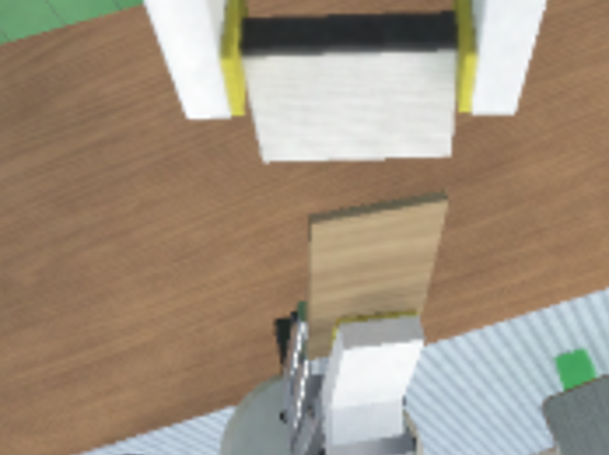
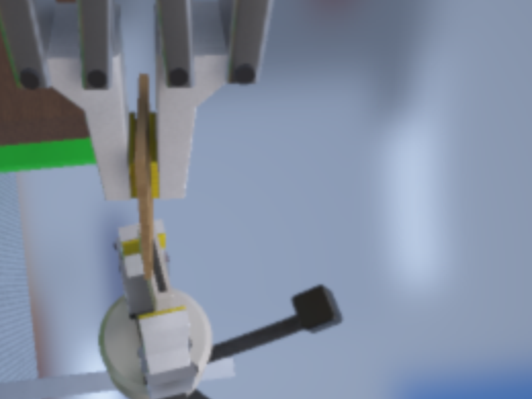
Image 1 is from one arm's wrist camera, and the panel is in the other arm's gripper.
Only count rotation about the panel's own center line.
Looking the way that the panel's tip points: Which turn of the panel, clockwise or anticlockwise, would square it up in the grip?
anticlockwise
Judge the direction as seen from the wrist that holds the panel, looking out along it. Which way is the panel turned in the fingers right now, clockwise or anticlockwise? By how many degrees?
clockwise, 3°
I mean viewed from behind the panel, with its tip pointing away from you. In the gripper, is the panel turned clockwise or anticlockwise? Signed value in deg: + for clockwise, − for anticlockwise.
3
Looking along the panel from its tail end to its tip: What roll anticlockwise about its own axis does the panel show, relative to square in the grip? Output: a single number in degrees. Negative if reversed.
-3
